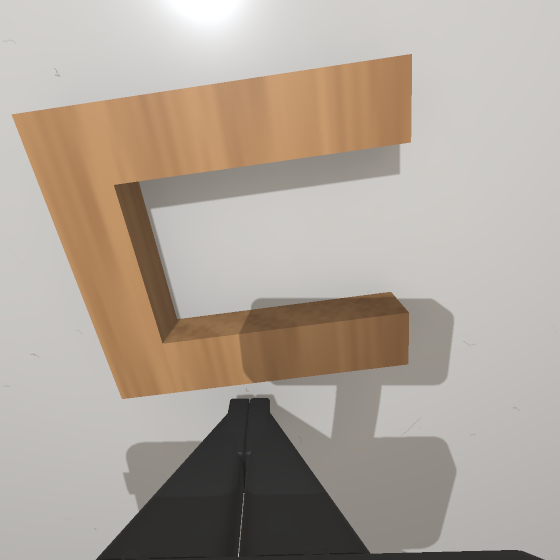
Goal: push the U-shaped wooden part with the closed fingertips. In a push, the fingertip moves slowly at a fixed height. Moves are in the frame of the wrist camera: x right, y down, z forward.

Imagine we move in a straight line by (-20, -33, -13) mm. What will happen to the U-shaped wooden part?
It slides, and turns clockwise by about 10° (seen from above).
